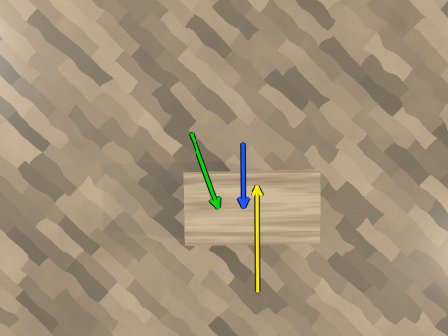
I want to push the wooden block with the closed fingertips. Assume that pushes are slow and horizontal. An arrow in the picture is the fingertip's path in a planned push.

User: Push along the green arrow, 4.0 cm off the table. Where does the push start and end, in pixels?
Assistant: From (191, 133) to (217, 207)

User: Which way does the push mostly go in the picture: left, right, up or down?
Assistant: down

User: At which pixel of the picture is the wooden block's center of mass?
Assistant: (246, 208)

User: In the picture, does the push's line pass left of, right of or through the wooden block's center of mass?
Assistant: Left of it

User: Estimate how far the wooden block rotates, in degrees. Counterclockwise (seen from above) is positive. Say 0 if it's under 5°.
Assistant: 24
